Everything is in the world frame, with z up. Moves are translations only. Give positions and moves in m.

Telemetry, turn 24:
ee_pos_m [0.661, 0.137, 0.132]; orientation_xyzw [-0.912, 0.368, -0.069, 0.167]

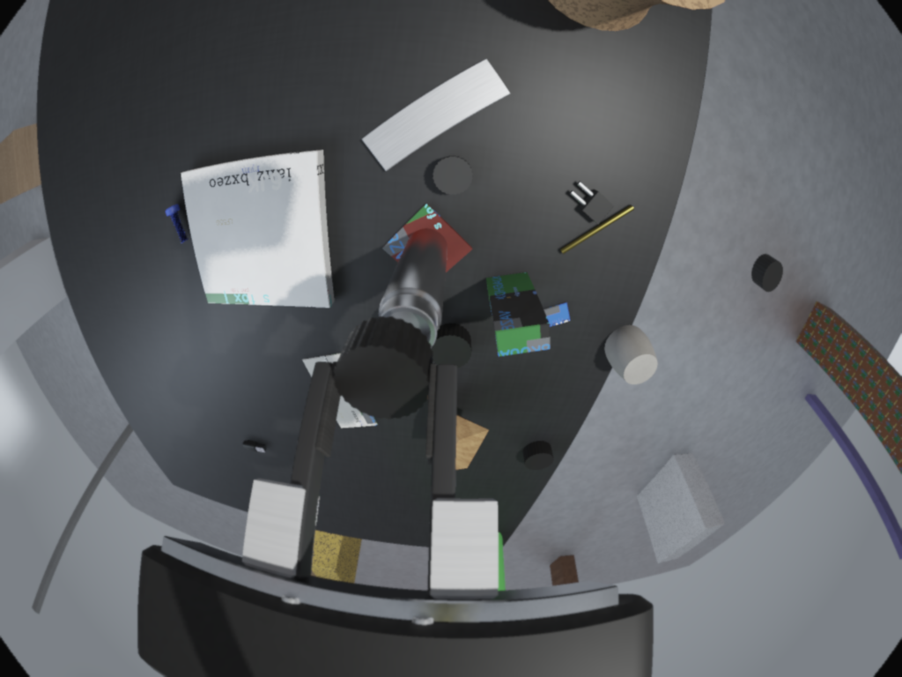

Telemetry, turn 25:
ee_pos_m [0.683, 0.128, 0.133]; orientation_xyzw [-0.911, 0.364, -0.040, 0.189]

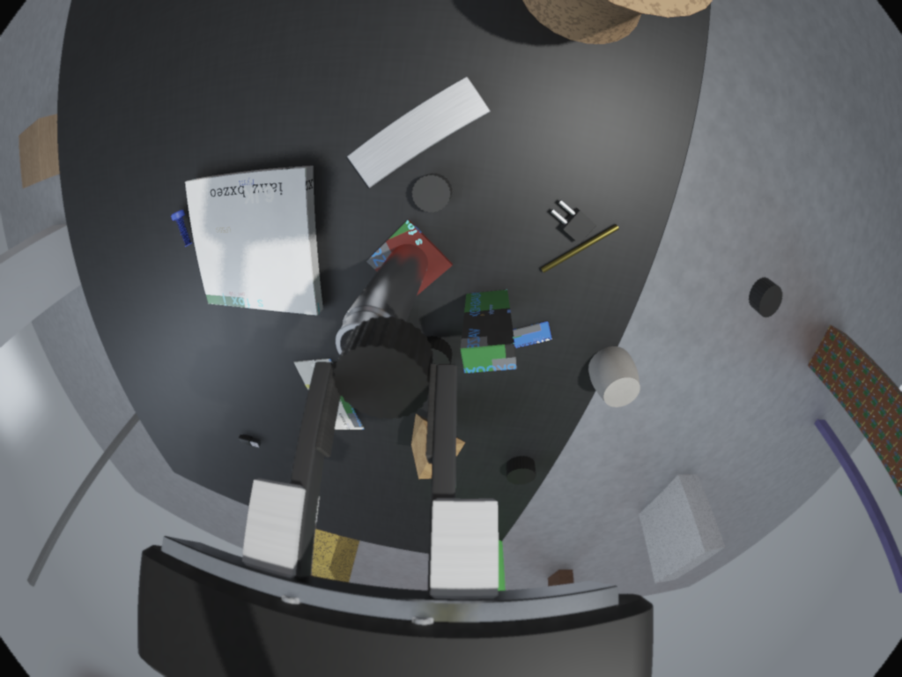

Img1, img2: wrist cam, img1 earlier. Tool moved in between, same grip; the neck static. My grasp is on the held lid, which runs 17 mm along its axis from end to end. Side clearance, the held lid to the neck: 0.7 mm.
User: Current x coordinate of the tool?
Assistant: 0.683 m

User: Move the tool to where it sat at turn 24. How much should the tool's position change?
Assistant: [-0.022, 0.009, -0.001]
